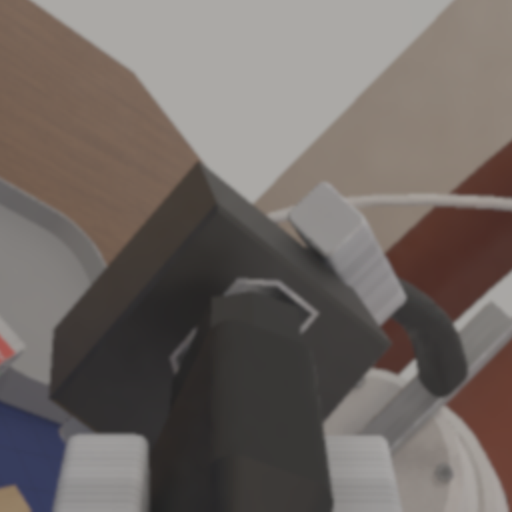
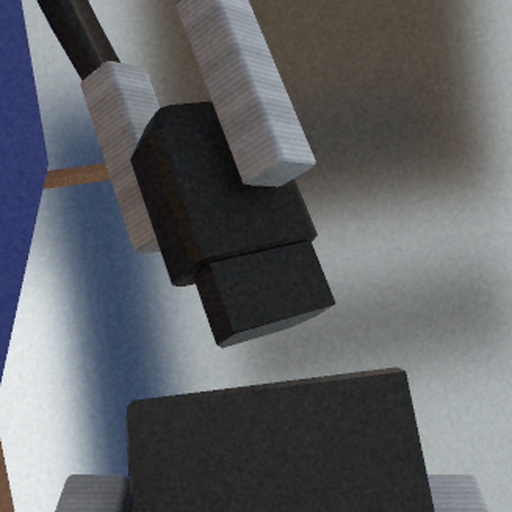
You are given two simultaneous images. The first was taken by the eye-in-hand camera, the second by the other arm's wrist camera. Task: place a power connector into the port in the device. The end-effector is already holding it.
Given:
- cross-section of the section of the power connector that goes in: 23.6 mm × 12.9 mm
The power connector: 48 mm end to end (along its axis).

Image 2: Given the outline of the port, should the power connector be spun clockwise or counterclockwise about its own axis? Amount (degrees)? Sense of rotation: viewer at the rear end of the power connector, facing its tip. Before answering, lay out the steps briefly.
Across its tip, its midline runs from [219, 343] to [319, 314]
Matched to the port, that would run from [214, 348] to [326, 309]
So it's rolled about 19° counterclockwise
So: 19 deg clockwise

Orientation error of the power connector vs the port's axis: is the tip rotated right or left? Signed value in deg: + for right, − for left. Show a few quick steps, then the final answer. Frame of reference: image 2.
Tip at [271, 328]
30 mm back along its center line: [220, 189]
If it were straight, that would be at [251, 184]
The difference has a component of 30.9 px left
At about 4.86 px/mm, that's 30.9 / 4.86 = 6.4 mm
Its rear end leans asin(6.4 / 30) = 12° that way, so its tip points right
So: 12

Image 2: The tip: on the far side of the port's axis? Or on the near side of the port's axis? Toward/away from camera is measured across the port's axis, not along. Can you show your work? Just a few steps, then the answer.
Image 2: tip at [271, 328], port at [279, 397]
Image 1: tip at [229, 353], port at [237, 344]
Let g be the gap along the axis, d the offset away from image 2's camera, and s the offset to the right in image 2
s ≈ 0.4 mm
In image 2 it looks 12.8 mm out along the axis: 0.99 g - 0.11 d = 12.8
In image 1 it looks 0.9 mm out along the axis: 0.43 g - 0.85 d - 0.31 s = 0.9
Solving: g = 13.6 mm, d = 5.7 mm
So: Far side

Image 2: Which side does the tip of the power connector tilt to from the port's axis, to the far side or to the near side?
Far side

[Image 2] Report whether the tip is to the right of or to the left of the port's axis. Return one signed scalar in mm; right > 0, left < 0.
0.4
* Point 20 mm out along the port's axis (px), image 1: [256, 400]
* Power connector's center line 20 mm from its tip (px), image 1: [230, 439]
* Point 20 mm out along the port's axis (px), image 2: [263, 289]
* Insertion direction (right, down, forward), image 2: [0.14, 0.91, -0.39]
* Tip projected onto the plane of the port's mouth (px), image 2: [282, 400]
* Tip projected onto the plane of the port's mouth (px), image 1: [218, 318]

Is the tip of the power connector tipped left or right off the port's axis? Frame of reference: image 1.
Right

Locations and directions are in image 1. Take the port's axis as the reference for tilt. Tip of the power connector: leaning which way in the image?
Right
